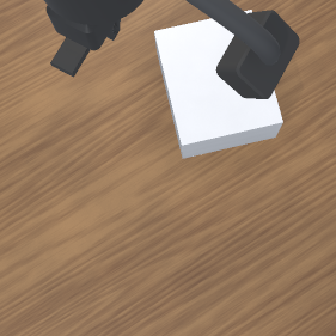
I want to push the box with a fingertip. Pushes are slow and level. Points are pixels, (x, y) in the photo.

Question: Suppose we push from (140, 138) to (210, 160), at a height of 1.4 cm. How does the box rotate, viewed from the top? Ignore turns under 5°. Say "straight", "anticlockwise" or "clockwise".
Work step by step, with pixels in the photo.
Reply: In the photo, it goes mostly right.
The center of mass is at (216, 85).
The push's line passes below the center of mass.
Pushing right, below the center of mass, turns it counterclockwise.
Answer: anticlockwise
